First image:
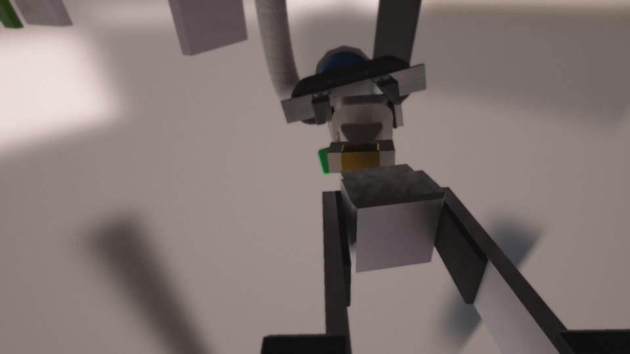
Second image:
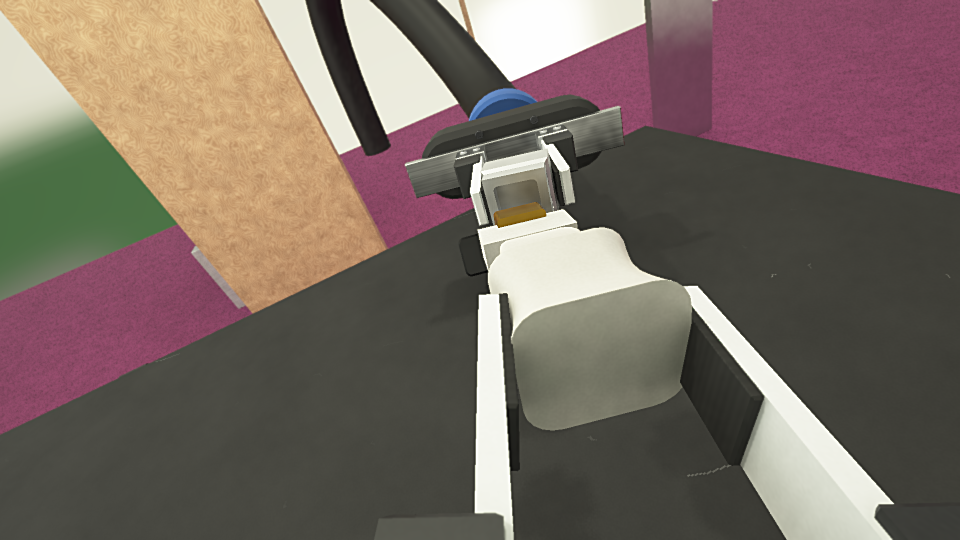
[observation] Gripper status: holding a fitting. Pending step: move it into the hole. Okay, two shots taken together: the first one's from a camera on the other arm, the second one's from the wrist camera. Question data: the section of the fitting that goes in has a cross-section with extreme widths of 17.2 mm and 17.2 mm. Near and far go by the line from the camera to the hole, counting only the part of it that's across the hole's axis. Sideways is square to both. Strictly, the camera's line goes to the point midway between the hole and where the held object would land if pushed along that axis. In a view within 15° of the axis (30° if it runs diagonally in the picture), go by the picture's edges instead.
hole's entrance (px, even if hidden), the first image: (372, 196)
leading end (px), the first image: (360, 168)
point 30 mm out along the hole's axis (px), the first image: (352, 163)
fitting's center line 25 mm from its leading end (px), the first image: (361, 146)
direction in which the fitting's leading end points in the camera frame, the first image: [-0.17, 0.47, -0.87]
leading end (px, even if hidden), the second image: (519, 227)
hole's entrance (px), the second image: (518, 203)
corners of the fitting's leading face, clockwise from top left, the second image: (493, 212), (537, 201), (543, 242), (501, 252)
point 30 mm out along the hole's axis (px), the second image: (512, 234)
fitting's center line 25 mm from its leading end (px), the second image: (536, 254)
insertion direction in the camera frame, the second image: [0.16, -0.48, 0.86]
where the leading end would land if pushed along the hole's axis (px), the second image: (522, 207)
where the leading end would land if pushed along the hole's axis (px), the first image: (375, 191)

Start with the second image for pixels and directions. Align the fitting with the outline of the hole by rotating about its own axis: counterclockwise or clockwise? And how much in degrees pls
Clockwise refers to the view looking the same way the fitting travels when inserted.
counterclockwise, 4°

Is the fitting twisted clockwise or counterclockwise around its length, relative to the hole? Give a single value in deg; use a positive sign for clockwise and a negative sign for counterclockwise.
+4

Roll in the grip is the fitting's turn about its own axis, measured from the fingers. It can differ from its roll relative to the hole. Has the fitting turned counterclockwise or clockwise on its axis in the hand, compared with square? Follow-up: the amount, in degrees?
counterclockwise, 8°

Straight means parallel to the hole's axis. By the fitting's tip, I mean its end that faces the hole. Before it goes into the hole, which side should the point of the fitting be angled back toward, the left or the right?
It should be angled back toward the right.

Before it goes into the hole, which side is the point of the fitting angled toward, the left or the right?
It's angled toward the left.

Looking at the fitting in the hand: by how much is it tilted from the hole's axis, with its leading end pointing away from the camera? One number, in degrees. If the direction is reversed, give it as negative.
+7

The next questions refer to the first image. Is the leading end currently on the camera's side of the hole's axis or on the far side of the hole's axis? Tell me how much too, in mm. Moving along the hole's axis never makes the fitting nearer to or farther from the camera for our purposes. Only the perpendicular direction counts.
camera's side, 1.2 mm

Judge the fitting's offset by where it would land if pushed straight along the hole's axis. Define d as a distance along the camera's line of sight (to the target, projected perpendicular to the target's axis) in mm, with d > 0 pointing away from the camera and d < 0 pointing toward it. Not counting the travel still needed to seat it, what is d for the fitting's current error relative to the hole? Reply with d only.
-1.2
